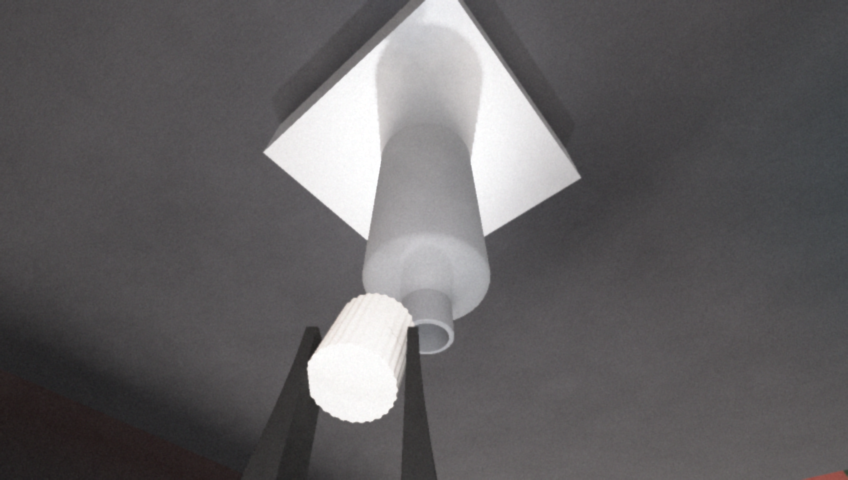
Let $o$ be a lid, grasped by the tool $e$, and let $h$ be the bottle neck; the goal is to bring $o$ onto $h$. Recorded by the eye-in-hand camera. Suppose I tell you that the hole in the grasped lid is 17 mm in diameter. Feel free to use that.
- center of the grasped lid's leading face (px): [377, 327]
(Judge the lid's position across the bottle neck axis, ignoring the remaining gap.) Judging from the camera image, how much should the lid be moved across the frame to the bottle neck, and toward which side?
14.4 mm toward the right
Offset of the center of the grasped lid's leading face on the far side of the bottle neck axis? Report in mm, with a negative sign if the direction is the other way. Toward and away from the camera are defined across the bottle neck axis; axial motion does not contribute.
-8.7
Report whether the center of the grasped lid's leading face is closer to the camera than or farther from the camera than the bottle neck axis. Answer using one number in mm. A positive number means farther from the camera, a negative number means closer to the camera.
-8.7
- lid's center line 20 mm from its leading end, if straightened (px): [370, 393]
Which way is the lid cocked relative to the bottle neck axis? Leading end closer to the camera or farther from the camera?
farther
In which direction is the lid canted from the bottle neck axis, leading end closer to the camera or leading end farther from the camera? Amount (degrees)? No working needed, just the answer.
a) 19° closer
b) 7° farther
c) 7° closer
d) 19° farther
d
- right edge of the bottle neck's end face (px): [454, 339]
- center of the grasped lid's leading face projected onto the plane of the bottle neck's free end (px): [378, 316]
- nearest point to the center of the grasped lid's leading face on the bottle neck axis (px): [426, 349]
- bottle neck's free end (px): [426, 338]
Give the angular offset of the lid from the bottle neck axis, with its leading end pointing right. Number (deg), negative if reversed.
+9
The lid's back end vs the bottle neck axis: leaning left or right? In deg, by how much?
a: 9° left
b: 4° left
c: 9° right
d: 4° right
a
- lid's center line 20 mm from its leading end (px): [356, 372]
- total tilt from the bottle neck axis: 21°
